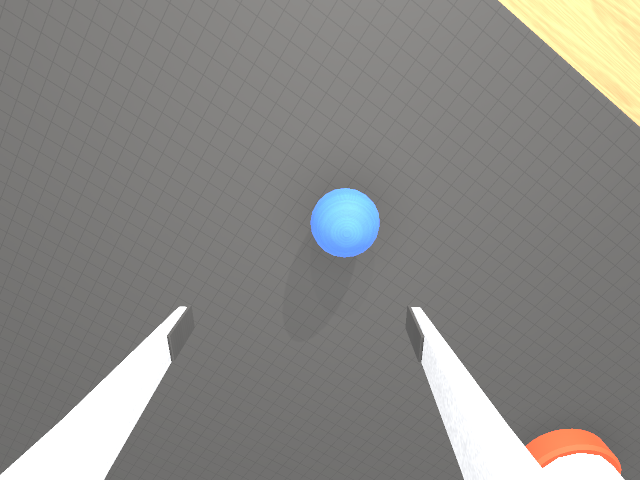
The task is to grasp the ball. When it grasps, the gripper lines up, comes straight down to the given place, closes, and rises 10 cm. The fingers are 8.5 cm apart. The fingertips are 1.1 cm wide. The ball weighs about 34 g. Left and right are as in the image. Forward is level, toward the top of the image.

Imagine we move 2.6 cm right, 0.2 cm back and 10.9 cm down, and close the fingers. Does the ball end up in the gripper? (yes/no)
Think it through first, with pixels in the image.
Open fingertips: (285, 234) and (408, 234)
Their height above the table: 2.9 cm
Way in: clear.
The fingers overlap it by 1.9 cm from their tips.
Width at the pads: 4.5 cm
Once gripped, the pads press on it about 15° from head-on.
Weight: about 34 g
Center of mass: (344, 222), 0.7 cm horizontally from the middle of where it's gripped
The pads can hold that.
Answer: yes
